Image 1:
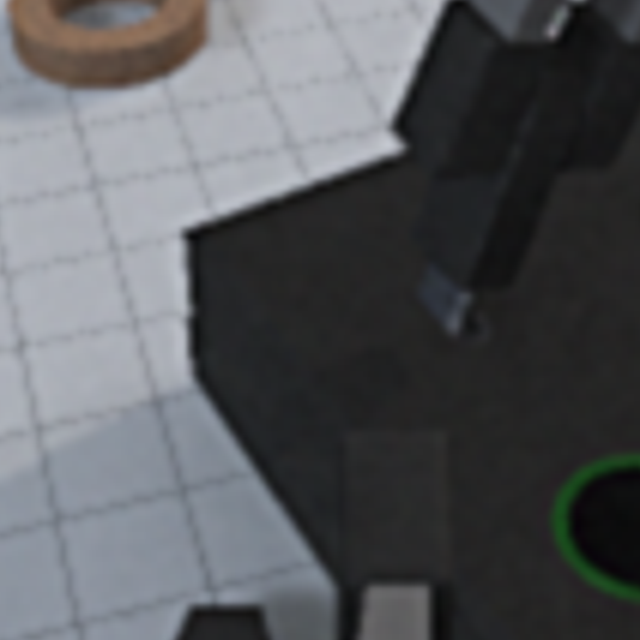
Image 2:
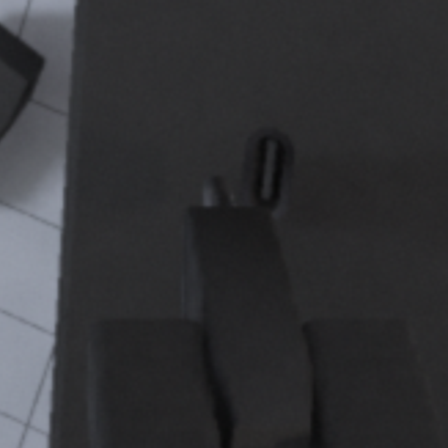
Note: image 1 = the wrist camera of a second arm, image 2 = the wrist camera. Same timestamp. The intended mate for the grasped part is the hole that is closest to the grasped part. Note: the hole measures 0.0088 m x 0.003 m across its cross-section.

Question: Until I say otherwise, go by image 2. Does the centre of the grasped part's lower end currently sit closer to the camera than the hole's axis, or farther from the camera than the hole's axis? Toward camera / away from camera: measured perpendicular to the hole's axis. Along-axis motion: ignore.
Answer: farther
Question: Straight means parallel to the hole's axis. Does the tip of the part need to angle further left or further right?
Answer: Further right
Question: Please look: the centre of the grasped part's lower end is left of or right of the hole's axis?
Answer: left
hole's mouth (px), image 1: (457, 314)
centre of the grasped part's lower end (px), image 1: (440, 313)
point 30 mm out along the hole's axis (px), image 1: (463, 115)
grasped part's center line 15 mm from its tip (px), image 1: (482, 205)
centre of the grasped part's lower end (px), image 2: (215, 210)
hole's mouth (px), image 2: (267, 174)
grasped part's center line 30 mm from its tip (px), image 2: (259, 421)
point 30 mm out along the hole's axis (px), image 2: (190, 360)
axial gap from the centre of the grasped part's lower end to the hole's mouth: 4.3 mm
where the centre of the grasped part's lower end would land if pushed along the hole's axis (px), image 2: (225, 187)
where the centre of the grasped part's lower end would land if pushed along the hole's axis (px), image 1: (440, 339)
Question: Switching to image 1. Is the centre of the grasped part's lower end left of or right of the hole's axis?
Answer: left
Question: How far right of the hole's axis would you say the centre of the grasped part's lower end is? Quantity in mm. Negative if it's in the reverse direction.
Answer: -1.9
